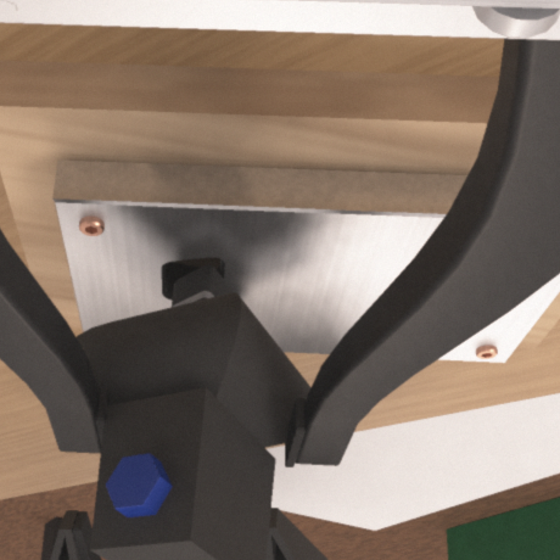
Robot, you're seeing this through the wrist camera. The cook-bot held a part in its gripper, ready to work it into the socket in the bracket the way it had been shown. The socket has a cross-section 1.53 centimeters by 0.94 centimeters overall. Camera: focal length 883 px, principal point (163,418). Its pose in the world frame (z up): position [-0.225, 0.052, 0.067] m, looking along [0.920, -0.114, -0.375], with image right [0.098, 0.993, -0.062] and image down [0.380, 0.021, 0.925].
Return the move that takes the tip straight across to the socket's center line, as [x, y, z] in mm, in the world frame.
[-1.7, -2.7, 0.0]

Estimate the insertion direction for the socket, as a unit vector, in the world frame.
[0.00, 0.00, -1.00]

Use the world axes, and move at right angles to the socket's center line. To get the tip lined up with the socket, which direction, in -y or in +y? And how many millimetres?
-y, 3 mm

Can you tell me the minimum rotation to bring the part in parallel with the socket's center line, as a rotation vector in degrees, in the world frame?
[-2, 6, 0]

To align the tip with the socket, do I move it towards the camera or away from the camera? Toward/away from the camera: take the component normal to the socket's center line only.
towards

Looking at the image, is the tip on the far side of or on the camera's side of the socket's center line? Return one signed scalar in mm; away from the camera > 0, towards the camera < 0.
1

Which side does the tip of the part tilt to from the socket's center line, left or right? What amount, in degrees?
right, 3°

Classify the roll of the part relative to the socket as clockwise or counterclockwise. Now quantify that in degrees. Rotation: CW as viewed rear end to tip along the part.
counterclockwise, 29°

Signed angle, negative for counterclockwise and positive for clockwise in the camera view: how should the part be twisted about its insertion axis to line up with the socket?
29°

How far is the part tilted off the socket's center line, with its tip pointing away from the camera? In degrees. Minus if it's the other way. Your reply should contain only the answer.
5

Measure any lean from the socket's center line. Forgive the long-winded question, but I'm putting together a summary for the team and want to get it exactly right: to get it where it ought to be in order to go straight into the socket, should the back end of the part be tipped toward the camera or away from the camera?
Away
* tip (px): (208,292)
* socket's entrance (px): (192,282)
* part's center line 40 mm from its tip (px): (186,505)
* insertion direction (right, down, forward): [0.06, -0.92, 0.38]
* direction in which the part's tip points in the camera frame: [0.11, -0.88, 0.46]
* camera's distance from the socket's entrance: 15.4 cm
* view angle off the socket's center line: 59°
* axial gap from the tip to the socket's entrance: 1 mm
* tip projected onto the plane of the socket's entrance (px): (208,287)
